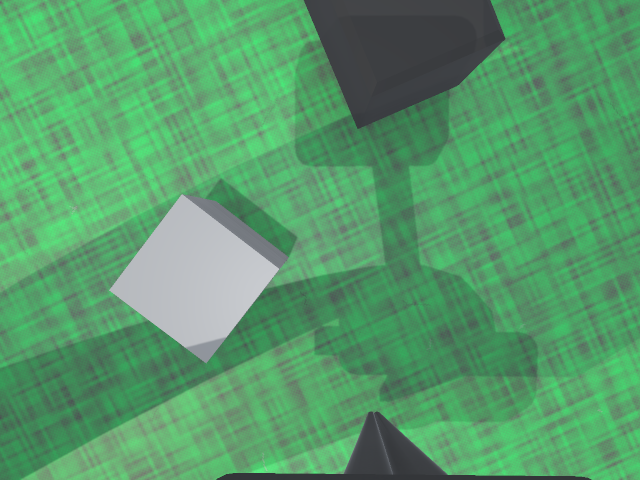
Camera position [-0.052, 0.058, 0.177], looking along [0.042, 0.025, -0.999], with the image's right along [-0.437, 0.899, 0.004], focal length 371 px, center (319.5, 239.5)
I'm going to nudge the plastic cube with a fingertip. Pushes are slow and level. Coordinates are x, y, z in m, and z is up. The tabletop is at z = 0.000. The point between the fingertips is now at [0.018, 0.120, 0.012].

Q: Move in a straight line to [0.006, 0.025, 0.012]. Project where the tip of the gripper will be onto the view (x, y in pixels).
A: [194, 305]

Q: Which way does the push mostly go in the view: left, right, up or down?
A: left

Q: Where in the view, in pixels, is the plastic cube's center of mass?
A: [211, 271]

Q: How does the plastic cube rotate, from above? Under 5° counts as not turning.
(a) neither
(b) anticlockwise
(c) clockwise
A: c

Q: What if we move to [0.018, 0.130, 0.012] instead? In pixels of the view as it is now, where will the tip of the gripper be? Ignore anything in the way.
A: [392, 427]
